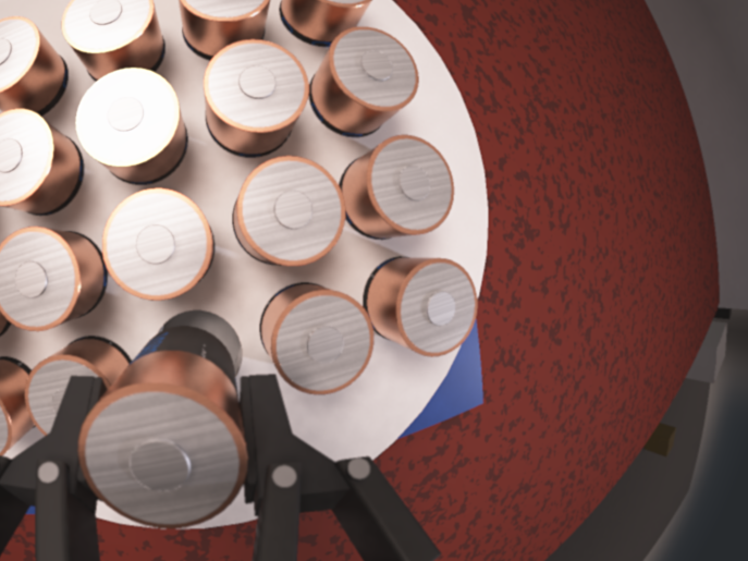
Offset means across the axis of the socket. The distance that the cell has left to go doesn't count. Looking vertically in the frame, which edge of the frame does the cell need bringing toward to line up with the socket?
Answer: The top edge

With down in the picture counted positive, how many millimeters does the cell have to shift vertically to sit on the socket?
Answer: -2 mm

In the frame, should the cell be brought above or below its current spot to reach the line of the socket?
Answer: Above

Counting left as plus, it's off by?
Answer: 3 mm

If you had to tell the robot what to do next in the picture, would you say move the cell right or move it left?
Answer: I'd say move it right.
